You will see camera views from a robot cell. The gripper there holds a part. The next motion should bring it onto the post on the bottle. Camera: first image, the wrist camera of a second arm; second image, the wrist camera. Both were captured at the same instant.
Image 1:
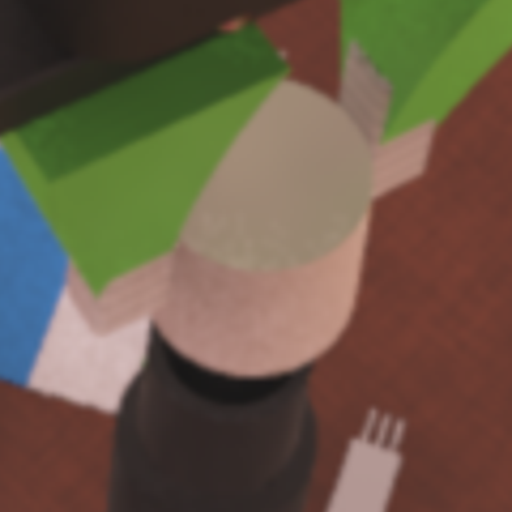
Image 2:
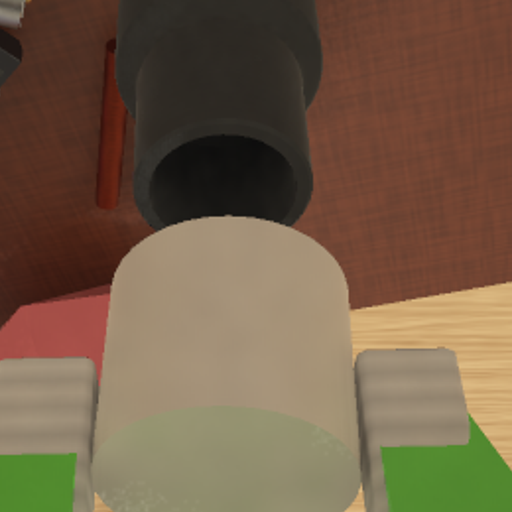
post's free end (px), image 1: [231, 341]
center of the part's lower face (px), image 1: [249, 278]
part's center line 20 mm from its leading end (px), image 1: [259, 178]
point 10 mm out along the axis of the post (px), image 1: [239, 295]
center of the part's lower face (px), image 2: [229, 298]
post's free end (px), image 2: [222, 192]
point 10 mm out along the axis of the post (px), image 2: [225, 259]
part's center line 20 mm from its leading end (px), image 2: [225, 467]
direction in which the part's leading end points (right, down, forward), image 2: [0.04, -0.79, 0.61]
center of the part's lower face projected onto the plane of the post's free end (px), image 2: [225, 198]
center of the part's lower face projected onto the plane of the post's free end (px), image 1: [237, 346]
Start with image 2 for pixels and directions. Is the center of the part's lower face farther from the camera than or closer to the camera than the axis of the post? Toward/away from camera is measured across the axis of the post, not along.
farther
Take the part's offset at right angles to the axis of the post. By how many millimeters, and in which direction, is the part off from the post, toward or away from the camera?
0.9 mm away from the camera
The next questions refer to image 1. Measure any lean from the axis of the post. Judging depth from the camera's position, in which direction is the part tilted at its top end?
Toward the camera's position
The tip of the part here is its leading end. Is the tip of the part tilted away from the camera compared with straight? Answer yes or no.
yes
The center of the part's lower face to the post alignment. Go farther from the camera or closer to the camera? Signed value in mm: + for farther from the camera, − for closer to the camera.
+0.5
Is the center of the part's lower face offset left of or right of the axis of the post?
right
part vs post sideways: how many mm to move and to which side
0.8 mm, left
